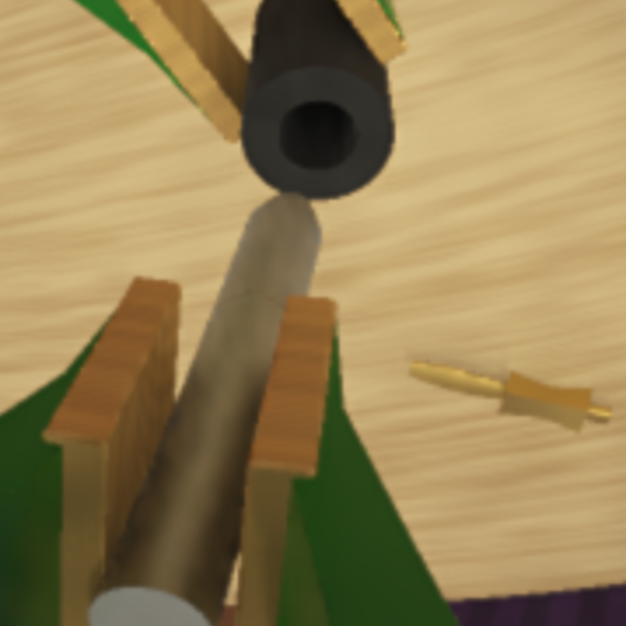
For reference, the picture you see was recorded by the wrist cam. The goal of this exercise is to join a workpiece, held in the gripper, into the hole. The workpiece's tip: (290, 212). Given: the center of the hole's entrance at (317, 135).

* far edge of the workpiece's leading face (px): (289, 233)
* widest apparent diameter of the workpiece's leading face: 48 px
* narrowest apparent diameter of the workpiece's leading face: 41 px
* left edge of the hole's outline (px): (277, 135)
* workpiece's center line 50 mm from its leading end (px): (226, 407)
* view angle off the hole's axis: 28°
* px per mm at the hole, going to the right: 6.0
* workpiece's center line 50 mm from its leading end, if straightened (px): (280, 435)
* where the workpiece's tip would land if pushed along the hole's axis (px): (293, 136)
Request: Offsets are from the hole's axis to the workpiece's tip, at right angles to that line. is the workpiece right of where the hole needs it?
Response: no
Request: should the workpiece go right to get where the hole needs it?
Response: yes
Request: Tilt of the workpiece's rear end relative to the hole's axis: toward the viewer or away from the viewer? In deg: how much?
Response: toward, 4°
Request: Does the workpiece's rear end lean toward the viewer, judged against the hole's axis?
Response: yes
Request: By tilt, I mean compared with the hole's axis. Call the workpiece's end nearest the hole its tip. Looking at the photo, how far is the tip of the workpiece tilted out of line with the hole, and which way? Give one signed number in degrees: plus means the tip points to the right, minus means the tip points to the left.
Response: 7°
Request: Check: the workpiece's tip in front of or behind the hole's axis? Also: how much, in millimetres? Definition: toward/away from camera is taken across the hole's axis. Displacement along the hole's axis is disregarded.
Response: behind, 0.3 mm
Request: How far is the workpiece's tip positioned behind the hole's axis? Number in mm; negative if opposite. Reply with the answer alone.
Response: 0.3
